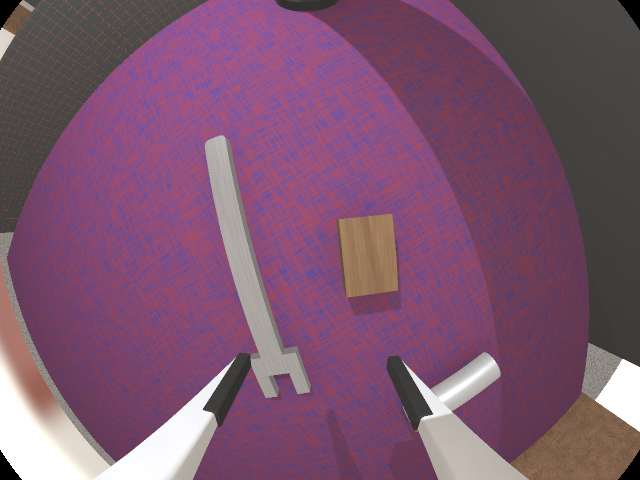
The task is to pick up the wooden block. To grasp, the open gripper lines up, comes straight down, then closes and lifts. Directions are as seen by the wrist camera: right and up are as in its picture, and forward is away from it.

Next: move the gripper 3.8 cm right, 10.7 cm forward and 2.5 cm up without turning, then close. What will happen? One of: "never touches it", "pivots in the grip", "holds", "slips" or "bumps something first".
holds

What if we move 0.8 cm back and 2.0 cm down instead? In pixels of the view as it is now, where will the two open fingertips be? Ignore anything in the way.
[251, 405] and [386, 407]

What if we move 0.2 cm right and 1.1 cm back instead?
[248, 373] and [399, 375]
